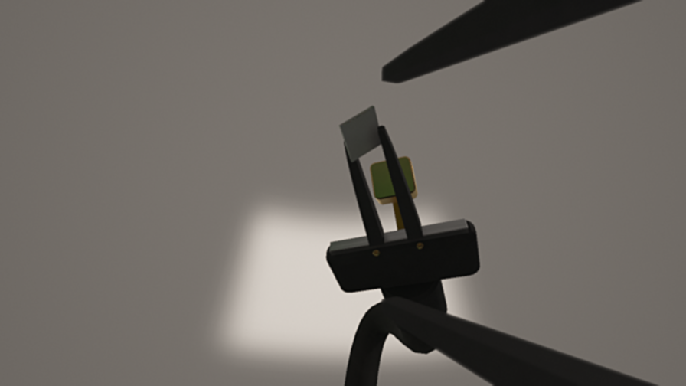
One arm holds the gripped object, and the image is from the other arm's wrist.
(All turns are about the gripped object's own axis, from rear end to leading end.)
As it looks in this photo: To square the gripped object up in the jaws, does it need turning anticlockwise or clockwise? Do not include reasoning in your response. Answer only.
Clockwise

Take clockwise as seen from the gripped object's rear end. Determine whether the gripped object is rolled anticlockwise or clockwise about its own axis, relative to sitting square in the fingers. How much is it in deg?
Clockwise, 29 degrees

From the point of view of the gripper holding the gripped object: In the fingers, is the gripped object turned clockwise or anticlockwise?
Clockwise
